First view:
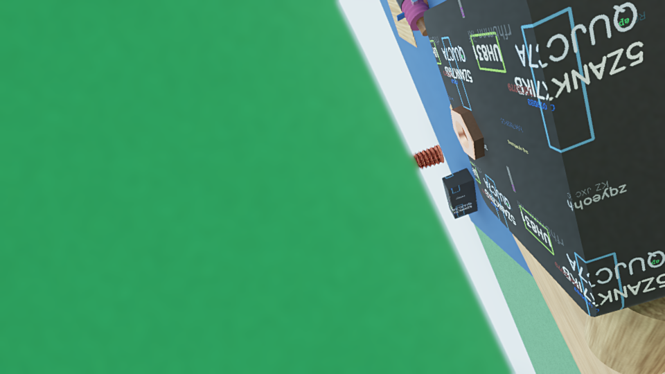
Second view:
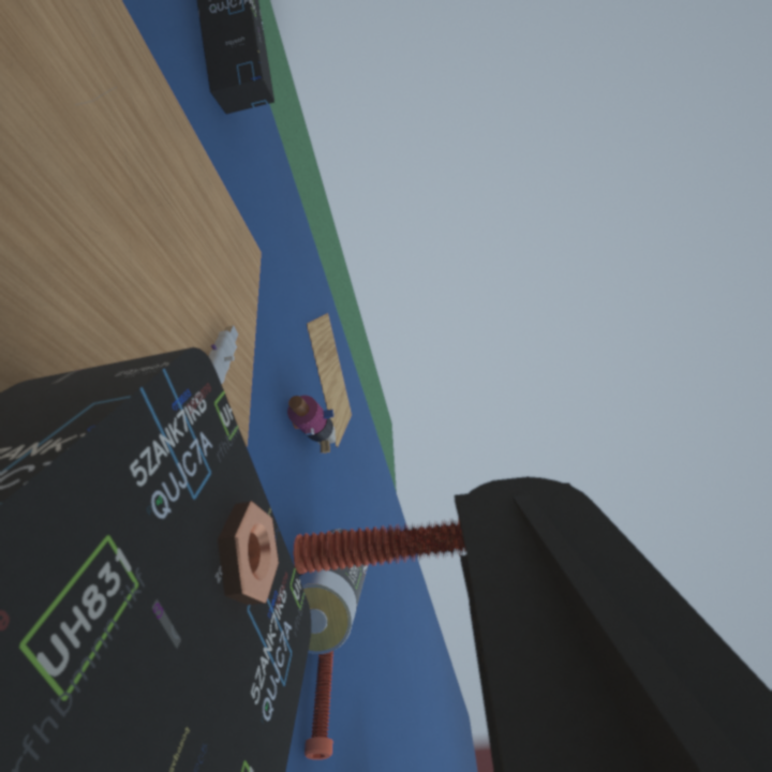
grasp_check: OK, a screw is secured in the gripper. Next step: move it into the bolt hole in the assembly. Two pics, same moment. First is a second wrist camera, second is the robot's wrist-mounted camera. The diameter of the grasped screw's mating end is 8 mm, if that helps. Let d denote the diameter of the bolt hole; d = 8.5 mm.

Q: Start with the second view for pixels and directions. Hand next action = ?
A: Tilt the screw's back end 2° up in the image and 4° toward the camera, pivoting on its tip. Shift the screw 1.7 mm up in the image and 4.9 mm away from the camera. Then guide it straight in.
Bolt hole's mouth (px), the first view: (462, 134)
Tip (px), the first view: (441, 153)
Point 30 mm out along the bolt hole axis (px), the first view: (390, 165)
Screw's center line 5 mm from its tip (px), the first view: (428, 157)
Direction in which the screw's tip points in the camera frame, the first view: [0.93, -0.31, -0.19]
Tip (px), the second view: (298, 553)
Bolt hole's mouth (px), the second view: (259, 551)
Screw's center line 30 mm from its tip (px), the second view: (442, 538)
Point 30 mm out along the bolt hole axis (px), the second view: (392, 530)
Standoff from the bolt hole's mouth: 10.4 mm
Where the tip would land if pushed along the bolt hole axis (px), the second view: (250, 561)
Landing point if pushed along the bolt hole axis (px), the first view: (467, 142)

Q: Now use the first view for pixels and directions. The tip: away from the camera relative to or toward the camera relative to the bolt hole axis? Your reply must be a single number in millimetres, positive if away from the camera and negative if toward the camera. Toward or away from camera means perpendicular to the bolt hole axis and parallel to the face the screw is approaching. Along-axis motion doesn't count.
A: -3.7

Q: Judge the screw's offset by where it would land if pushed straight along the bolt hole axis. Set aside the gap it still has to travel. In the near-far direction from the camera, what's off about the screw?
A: It's too near the camera.
